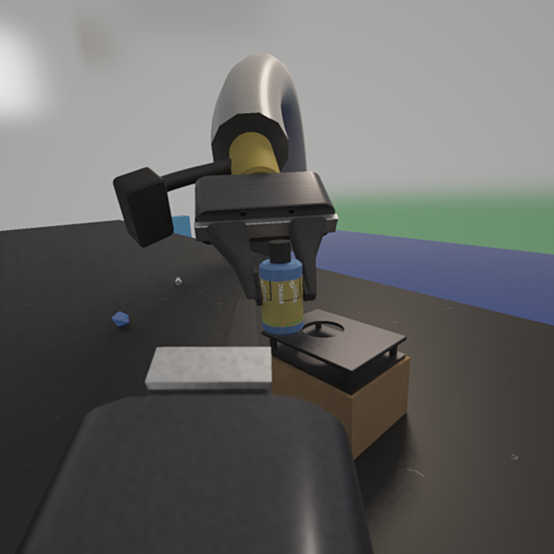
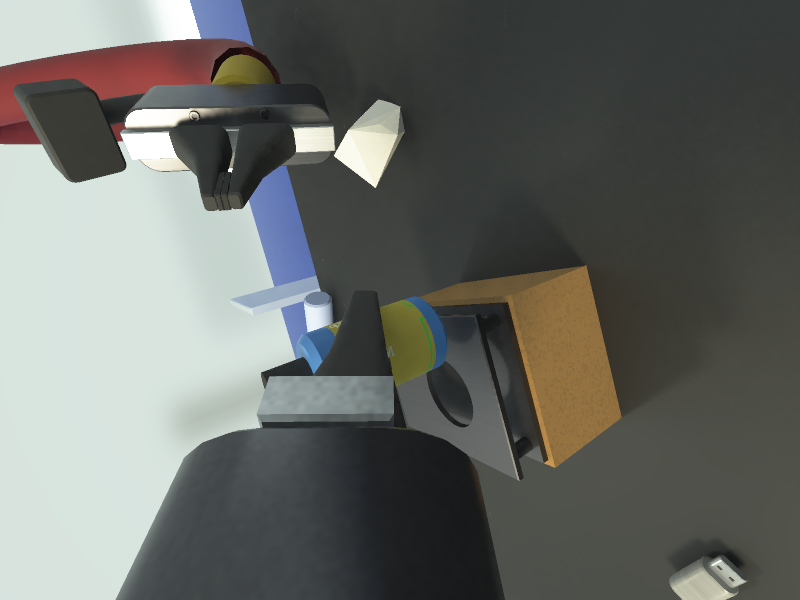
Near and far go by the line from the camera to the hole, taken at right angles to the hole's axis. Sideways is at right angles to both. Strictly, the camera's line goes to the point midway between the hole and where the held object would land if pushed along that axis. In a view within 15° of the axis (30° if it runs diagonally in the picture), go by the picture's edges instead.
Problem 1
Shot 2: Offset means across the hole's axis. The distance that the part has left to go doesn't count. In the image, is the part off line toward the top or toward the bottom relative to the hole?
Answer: Toward the top

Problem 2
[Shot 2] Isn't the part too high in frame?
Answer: Yes

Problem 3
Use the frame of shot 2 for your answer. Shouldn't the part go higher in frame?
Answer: No

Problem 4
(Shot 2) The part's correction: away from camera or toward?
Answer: Away from the camera.
